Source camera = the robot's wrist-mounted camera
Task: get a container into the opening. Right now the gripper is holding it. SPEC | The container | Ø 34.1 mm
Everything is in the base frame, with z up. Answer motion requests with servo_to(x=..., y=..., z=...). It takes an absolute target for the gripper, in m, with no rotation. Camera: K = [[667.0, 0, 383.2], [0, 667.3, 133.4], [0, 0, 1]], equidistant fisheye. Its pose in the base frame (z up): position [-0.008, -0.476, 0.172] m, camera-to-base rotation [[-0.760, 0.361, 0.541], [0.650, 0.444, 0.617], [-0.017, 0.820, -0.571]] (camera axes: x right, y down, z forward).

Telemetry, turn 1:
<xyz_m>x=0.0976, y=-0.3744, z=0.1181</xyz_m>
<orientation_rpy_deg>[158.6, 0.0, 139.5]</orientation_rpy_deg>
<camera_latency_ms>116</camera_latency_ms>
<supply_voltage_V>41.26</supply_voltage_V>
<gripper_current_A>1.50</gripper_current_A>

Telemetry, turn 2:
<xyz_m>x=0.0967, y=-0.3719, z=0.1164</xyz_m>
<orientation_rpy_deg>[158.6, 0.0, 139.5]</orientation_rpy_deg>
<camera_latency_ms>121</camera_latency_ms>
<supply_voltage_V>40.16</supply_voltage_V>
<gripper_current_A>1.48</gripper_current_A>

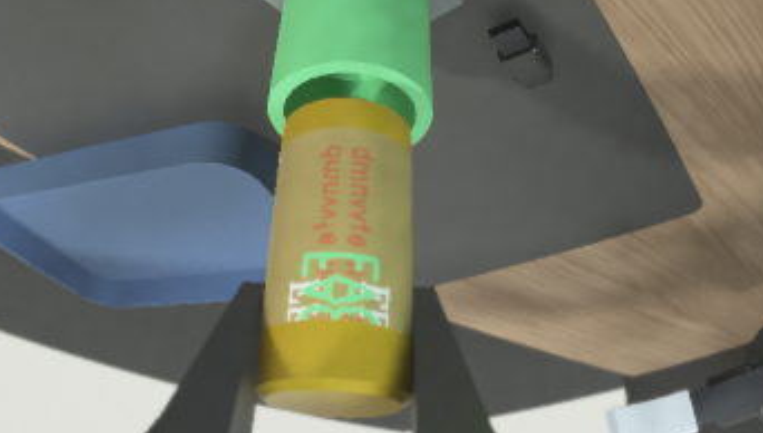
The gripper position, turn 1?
x=0.0976, y=-0.3744, z=0.1181
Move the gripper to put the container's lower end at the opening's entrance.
servo_to(x=0.0995, y=-0.3686, z=0.1080)
